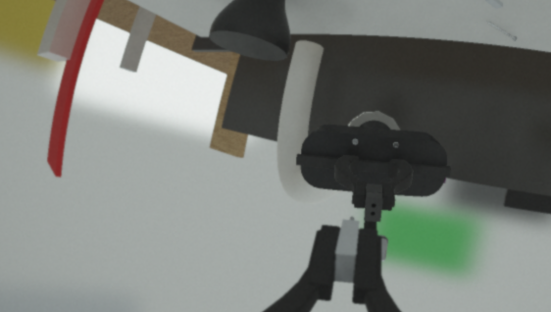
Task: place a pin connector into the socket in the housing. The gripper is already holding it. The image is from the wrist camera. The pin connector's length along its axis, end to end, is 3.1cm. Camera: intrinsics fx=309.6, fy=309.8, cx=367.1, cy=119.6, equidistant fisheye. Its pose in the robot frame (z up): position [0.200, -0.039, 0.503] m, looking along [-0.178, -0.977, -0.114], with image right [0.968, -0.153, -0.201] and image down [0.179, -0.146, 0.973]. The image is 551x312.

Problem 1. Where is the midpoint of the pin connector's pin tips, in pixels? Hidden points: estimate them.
(351, 224)
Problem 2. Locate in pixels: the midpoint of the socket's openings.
(373, 209)
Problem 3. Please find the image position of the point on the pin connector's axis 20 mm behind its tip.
(347, 250)
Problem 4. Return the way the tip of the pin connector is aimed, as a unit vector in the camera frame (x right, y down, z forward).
[0.02, -0.13, 0.99]
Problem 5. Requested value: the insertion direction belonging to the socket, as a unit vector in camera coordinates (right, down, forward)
[0.02, -0.13, 0.99]
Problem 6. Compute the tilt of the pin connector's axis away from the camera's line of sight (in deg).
27.1
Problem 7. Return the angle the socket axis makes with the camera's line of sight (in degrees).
24.1
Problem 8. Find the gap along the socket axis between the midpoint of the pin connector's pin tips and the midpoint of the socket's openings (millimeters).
52.5
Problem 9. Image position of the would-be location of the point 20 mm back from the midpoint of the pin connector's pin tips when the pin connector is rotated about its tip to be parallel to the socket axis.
(347, 250)
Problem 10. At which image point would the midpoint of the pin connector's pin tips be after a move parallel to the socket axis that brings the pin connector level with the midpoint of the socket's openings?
(358, 181)
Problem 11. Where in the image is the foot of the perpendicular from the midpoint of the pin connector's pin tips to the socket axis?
(372, 260)
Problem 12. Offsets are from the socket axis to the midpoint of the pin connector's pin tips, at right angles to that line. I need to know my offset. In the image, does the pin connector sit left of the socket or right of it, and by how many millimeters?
Left of it, 9.6 mm
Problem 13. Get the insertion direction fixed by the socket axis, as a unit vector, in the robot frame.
[-0.18, -0.95, -0.24]
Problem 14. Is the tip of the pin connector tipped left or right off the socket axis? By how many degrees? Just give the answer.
0.0°
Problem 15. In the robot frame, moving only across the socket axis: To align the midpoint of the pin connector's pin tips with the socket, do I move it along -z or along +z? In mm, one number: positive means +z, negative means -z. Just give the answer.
14.5
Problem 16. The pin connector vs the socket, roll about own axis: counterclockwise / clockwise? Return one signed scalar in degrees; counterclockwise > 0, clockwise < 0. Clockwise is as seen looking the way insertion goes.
0.0
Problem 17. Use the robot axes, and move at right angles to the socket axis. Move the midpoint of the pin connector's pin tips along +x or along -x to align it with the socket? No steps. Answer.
+x
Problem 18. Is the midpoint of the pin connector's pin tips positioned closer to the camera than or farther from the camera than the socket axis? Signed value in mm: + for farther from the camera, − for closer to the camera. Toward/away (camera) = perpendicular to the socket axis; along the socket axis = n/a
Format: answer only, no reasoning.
-16.4
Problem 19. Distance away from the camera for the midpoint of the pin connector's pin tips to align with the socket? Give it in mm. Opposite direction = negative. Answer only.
16.4
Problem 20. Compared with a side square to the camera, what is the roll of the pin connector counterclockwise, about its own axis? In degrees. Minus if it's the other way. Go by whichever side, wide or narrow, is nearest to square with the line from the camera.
4.1
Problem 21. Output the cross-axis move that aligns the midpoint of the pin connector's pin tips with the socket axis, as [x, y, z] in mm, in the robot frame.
[10.9, -5.8, 14.5]
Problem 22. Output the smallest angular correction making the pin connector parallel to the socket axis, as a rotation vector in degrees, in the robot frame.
[0, 0, 0]
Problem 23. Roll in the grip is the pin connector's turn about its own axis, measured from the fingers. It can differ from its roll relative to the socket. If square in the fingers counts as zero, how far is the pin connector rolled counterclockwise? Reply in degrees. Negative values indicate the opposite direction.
0.0
